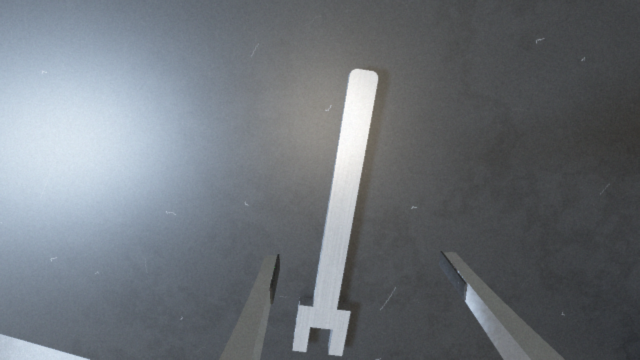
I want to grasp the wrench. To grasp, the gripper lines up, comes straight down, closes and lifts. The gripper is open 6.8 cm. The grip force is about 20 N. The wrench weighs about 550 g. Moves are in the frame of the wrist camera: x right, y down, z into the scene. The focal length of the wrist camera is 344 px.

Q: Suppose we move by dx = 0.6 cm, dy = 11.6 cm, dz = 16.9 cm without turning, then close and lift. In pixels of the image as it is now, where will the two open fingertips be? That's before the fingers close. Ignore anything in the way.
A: (307, 344) and (381, 342)

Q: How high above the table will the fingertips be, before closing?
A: 0.6 cm

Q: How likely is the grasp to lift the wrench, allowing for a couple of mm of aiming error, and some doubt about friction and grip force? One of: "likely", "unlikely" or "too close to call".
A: unlikely
